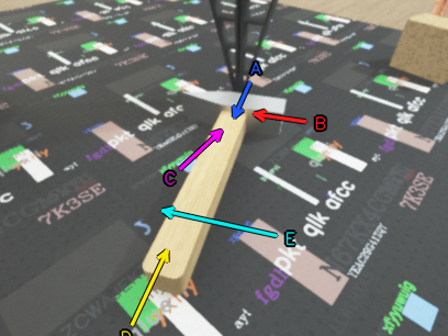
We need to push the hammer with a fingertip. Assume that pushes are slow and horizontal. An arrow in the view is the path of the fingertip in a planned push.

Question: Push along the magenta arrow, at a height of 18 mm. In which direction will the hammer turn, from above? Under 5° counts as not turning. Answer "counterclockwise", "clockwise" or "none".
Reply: counterclockwise
